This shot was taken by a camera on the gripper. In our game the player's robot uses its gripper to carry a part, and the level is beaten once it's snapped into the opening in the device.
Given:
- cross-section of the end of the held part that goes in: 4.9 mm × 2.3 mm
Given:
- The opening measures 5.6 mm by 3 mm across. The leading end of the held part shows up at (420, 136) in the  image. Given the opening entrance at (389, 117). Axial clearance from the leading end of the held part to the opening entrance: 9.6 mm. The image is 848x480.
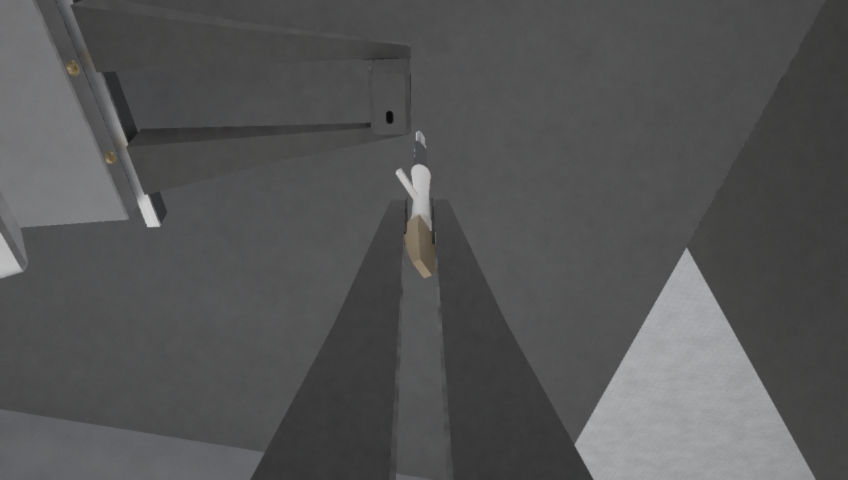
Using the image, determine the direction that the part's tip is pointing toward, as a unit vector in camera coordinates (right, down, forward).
[-0.01, -0.59, 0.81]
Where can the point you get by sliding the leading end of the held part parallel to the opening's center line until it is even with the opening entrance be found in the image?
(420, 126)
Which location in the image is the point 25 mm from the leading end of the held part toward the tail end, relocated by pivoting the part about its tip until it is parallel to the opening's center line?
(420, 165)
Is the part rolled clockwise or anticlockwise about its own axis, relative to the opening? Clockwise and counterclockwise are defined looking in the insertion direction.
Anticlockwise
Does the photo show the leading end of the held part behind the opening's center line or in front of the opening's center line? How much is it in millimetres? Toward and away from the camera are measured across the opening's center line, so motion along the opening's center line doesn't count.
3.0 mm behind
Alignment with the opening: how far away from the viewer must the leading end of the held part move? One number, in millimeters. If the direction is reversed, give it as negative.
-3.0
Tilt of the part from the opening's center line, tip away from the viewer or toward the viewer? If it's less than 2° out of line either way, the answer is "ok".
ok
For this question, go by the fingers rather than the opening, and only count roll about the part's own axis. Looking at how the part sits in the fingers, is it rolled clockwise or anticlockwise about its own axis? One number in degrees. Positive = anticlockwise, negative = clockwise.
29.5
